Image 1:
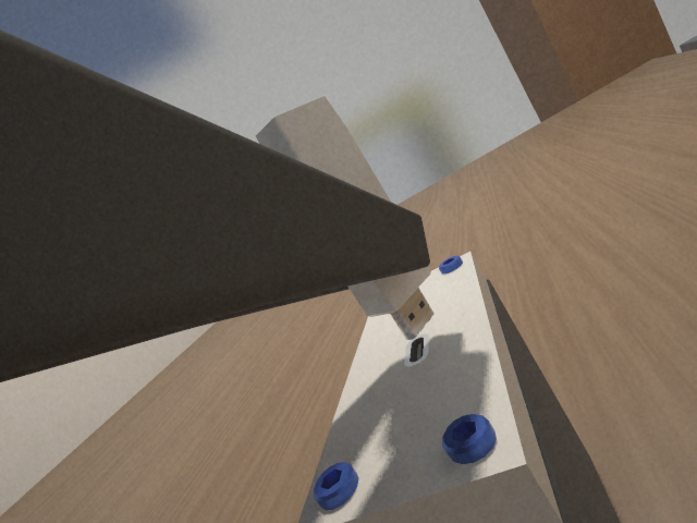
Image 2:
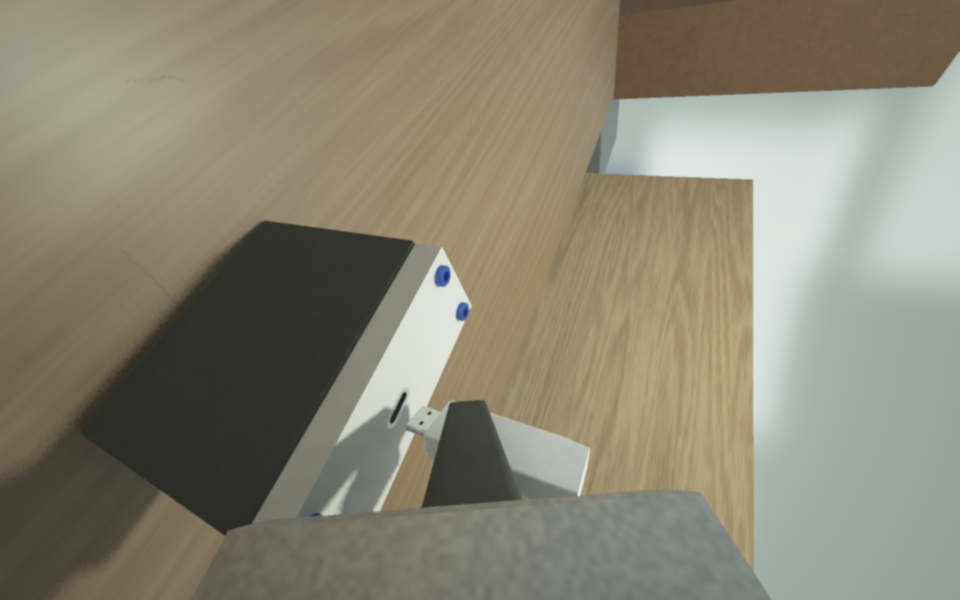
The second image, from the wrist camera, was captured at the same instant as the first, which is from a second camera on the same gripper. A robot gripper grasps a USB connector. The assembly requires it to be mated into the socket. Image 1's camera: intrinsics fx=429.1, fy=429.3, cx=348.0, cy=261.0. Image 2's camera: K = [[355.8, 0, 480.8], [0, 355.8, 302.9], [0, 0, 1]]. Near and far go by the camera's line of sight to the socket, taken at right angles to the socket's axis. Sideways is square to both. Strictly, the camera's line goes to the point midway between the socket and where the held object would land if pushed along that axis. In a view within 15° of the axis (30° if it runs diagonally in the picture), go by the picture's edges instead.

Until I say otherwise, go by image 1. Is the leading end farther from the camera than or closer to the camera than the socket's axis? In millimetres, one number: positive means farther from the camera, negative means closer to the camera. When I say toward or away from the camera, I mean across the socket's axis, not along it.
-1.4
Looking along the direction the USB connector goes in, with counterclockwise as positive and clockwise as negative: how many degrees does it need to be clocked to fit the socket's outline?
32°
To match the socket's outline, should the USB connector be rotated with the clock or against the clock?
against
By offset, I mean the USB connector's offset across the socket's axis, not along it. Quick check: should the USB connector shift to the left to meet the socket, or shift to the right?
It should shift to the left.
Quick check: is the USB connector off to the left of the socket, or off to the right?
It's off to the right.
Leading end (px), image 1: (421, 326)
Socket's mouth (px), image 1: (417, 349)
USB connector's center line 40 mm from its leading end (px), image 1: (298, 128)
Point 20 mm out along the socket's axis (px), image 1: (360, 258)
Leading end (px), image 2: (415, 417)
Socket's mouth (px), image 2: (398, 407)
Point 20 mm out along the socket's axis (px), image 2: (468, 432)
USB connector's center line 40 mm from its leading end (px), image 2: (571, 475)
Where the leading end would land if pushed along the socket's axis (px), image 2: (402, 413)
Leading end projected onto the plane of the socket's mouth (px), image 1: (431, 344)
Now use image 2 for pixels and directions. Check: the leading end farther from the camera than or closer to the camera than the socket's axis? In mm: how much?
Farther, 3.0 mm
